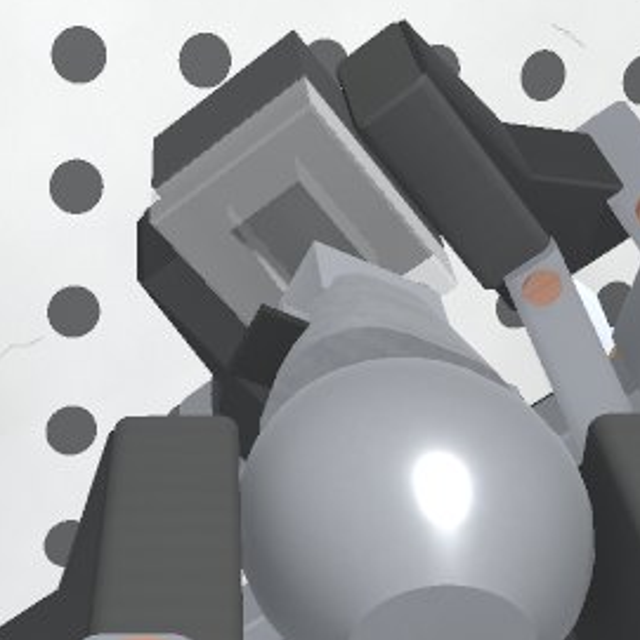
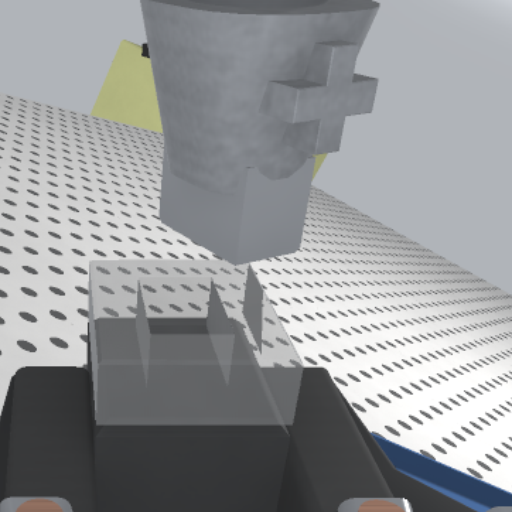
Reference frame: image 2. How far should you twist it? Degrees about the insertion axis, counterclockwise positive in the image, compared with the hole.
-26
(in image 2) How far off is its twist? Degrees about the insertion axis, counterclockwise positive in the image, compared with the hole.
+26
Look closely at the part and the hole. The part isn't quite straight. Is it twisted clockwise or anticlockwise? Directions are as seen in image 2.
anticlockwise
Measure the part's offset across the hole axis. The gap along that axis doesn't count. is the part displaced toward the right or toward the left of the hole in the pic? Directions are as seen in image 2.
toward the right
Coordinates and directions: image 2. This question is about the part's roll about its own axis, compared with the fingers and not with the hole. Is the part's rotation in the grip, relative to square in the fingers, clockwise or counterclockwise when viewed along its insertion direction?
Clockwise
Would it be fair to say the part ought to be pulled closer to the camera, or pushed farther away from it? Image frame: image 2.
pushed
